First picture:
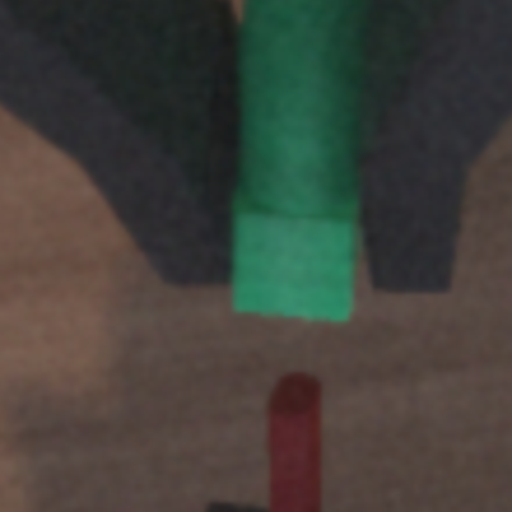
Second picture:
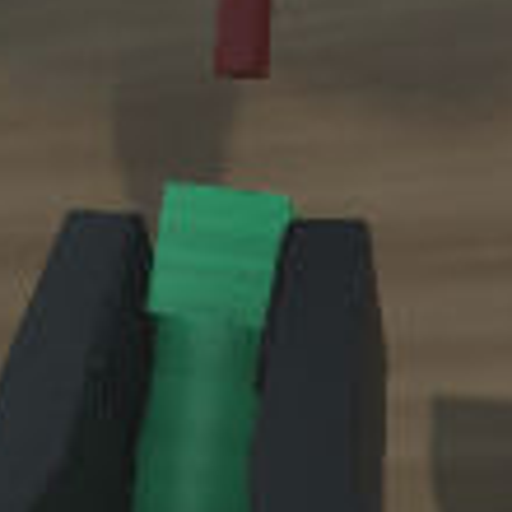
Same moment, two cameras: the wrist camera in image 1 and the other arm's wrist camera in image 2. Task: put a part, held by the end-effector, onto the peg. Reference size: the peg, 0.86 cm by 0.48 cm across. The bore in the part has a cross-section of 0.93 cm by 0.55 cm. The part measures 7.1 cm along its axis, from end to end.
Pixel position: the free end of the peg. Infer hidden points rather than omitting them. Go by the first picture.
(294, 393)

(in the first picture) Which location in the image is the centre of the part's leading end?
(299, 269)

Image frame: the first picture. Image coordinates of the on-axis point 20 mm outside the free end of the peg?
(290, 222)

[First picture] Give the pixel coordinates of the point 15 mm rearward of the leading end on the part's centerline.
(303, 149)

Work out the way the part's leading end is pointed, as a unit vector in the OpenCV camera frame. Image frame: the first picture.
[-0.09, 0.81, 0.57]

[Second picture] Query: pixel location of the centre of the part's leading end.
(242, 205)

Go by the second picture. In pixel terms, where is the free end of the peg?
(241, 74)

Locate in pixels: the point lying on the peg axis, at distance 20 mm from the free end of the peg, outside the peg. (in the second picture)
(231, 282)

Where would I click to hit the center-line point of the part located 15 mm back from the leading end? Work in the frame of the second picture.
(220, 355)

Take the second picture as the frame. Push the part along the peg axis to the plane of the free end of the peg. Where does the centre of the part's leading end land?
(248, 79)

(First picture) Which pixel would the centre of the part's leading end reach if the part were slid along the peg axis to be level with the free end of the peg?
(301, 372)

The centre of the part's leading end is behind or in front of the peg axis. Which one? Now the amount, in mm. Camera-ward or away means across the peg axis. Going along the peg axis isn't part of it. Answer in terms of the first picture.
4 mm behind

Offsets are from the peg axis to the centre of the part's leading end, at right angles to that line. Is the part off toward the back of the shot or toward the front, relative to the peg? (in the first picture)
Toward the back

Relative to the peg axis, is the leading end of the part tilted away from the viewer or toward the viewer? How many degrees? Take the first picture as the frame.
11 degrees away

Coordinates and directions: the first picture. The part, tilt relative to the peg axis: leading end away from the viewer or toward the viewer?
away

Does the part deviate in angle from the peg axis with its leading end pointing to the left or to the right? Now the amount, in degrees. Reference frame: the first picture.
2 degrees left

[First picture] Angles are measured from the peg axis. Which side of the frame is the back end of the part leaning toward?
Right

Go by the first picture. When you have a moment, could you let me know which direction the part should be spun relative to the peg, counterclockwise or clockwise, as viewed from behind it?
Clockwise

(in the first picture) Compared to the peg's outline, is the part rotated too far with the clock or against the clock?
against

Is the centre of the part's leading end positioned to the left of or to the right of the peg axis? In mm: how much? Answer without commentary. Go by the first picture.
1 mm right

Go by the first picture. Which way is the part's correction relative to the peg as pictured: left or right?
Left
